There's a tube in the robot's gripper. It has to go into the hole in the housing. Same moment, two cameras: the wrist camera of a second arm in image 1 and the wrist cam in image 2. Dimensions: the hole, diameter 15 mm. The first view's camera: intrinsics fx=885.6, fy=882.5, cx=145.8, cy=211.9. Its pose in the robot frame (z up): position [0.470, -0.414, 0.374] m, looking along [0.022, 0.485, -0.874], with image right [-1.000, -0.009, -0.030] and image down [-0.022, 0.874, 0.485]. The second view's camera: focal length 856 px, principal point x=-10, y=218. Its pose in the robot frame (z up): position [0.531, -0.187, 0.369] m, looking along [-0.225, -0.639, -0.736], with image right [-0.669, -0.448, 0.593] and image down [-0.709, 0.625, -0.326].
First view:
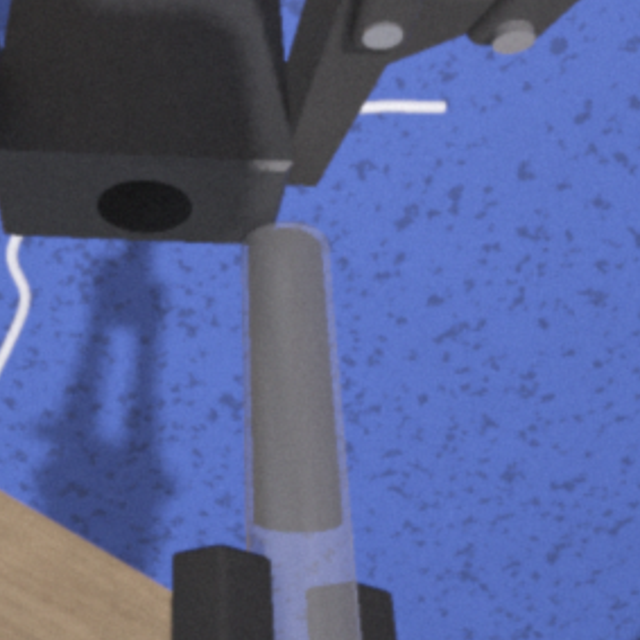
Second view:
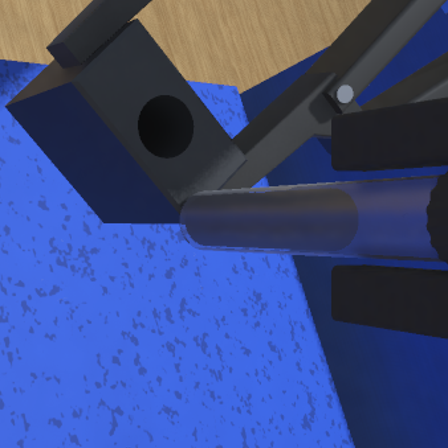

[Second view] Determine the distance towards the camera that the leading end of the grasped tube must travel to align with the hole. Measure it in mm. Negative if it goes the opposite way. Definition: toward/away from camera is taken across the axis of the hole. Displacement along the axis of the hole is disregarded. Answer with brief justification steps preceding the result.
The second view: tip at x=203, y=220, hole at x=166, y=126
The first view: tip at x=284, y=241, hole at x=144, y=207
Let g be the gap along the axis, d the offset away from the second view's camera, and s the offset downward in the second view
s ≈ 23.1 mm
In the second view it looks 4.5 mm out along the axis: 0.51 g + 0.85 d - 0.09 s = 4.5
In the first view it looks 4.6 mm out along the axis: 0.83 g - 0.44 d + 0.34 s = 4.6
Solving: g = 0.1 mm, d = 7.7 mm
=> 7.7
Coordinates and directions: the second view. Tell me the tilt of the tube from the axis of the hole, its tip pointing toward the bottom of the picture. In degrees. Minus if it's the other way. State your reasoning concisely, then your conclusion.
Tip at x=203, y=220
50 mm back along its center line: x=352, y=219
If it were straight, that would be at x=354, y=221
The difference has a component of 2.5 px toward the top of the picture
At about 5.44 px/mm, that's 2.5 / 5.44 = 0.5 mm
Its tail end leans asin(0.5 / 50) = 1° that way, so its tip points toward the bottom of the picture
=> 1
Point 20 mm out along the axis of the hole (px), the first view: x=140, y=323
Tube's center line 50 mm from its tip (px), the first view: x=300, y=562
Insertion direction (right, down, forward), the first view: [0.03, -0.83, 0.55]
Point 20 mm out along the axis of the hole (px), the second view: x=214, y=117
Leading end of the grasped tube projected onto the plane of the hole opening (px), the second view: x=202, y=220
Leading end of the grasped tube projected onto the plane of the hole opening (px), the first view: x=283, y=240
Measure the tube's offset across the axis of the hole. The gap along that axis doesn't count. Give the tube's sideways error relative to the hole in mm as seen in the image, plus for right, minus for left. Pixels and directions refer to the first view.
+22.1 mm
